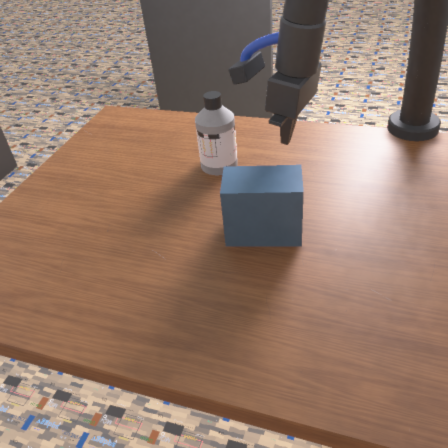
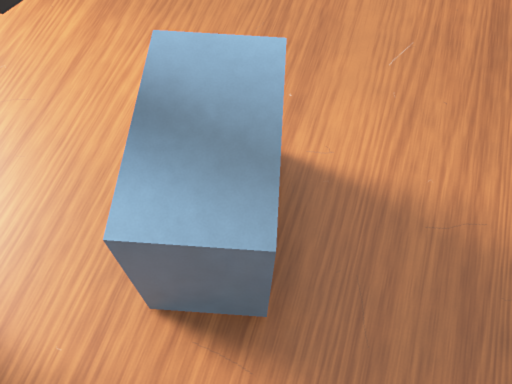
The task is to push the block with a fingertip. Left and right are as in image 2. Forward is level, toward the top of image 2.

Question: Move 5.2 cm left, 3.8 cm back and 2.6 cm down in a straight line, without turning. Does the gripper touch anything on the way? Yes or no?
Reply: No
